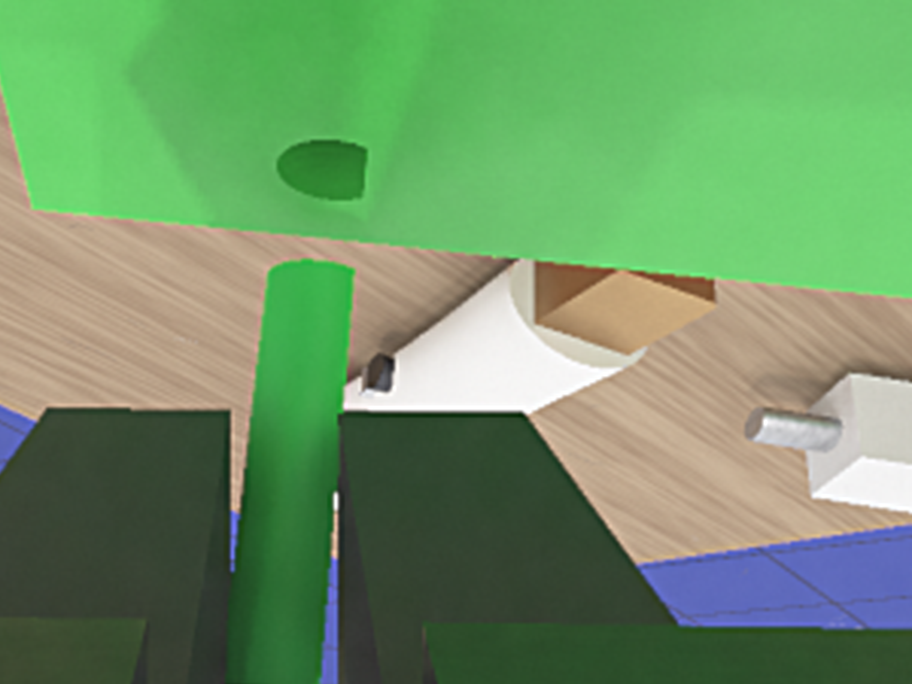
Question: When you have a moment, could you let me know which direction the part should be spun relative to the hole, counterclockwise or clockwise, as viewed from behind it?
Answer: Counterclockwise
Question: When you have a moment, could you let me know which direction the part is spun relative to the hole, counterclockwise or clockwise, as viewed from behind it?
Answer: Clockwise
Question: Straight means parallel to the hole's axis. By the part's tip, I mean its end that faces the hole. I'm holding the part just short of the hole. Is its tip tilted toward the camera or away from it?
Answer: Toward the camera.
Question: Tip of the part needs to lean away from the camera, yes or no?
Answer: Yes
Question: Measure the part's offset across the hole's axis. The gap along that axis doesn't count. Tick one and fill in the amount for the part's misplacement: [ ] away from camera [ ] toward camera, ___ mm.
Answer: Away from camera, 8.7 mm
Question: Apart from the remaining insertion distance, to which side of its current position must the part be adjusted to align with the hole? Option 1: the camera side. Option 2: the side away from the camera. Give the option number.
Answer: 1
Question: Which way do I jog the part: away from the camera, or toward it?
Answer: toward
